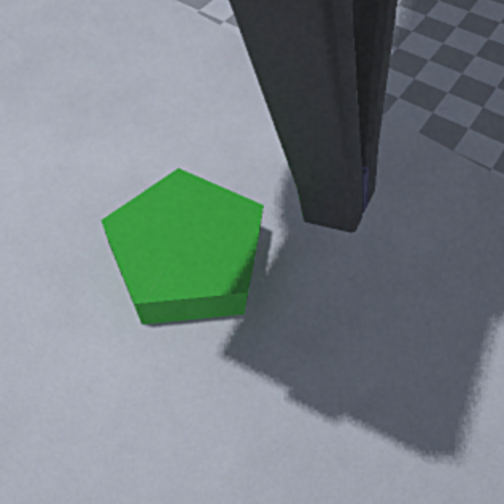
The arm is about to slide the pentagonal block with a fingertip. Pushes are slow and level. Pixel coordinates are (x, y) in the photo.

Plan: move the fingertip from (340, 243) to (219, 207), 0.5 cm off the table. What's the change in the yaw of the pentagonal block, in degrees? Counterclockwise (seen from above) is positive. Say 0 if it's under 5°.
38
